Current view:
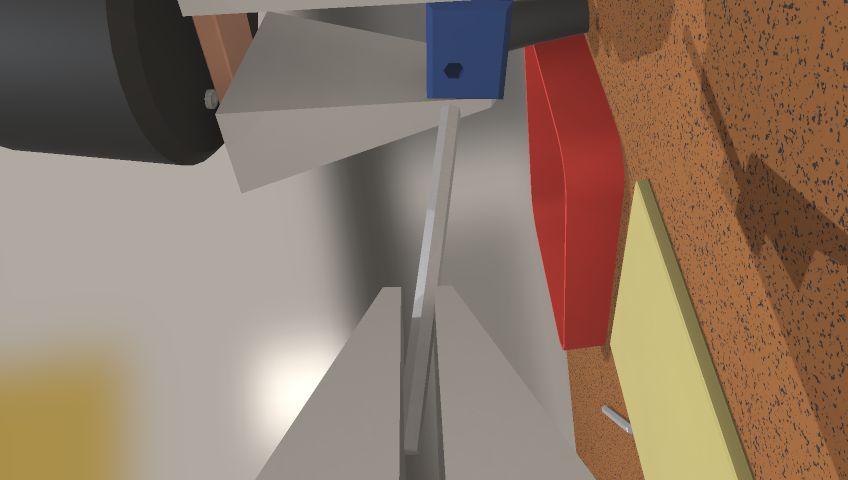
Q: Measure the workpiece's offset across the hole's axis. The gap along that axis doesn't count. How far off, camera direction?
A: 1.3 mm too close to the camera.
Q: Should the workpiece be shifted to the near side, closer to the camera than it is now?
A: No
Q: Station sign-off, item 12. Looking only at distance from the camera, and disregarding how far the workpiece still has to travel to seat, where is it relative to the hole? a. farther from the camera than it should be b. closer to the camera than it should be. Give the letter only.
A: b
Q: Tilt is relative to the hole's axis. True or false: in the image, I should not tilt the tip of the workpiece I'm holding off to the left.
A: False
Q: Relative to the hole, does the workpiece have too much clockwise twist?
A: Yes.
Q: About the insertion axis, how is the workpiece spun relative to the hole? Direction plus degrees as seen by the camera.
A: CW 20°
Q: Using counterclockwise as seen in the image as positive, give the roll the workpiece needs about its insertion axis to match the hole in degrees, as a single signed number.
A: 20
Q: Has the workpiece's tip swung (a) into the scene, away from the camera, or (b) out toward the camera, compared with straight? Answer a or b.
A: b
